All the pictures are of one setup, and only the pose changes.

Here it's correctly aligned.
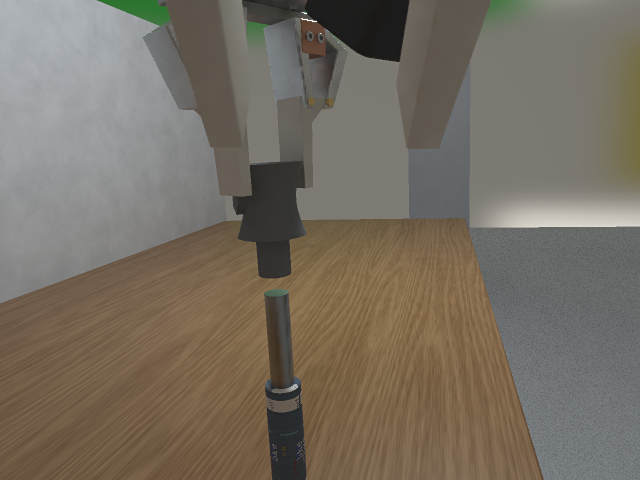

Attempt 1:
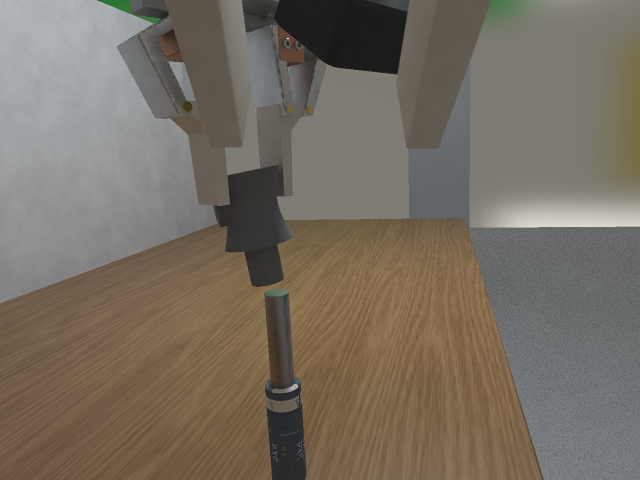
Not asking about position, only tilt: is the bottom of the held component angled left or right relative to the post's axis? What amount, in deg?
right, 8 degrees
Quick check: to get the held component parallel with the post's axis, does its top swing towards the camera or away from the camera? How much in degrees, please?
towards, 1 degree
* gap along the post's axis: 7.6 mm

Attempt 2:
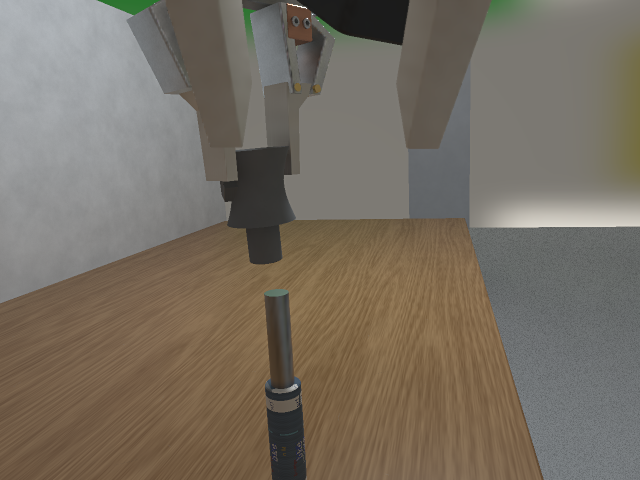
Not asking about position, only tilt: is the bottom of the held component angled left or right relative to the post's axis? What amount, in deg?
right, 2 degrees
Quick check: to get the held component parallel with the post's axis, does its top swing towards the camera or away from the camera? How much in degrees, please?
away, 2 degrees
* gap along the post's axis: 18.8 mm

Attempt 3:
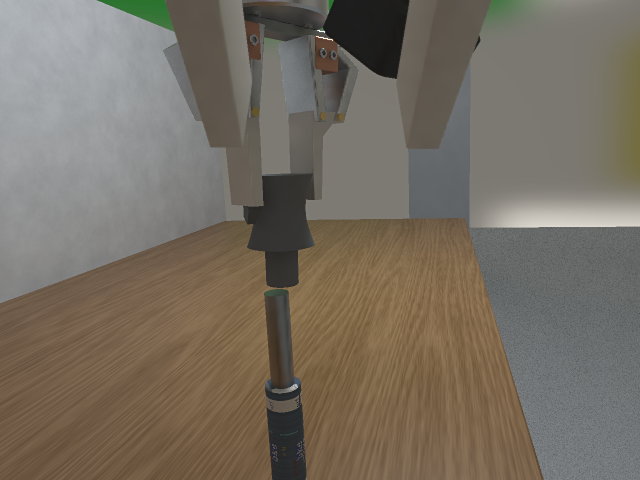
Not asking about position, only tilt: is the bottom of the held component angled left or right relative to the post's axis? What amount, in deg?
left, 2 degrees
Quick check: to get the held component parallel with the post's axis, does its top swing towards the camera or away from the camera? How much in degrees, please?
towards, 1 degree
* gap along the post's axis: 4.2 mm

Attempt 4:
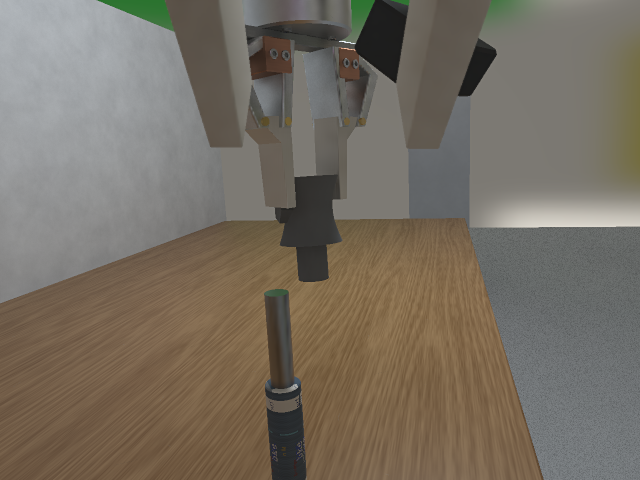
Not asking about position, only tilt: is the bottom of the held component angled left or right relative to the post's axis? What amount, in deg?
right, 1 degree
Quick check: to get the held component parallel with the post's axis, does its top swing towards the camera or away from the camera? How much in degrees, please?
towards, 5 degrees
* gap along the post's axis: 0.9 mm
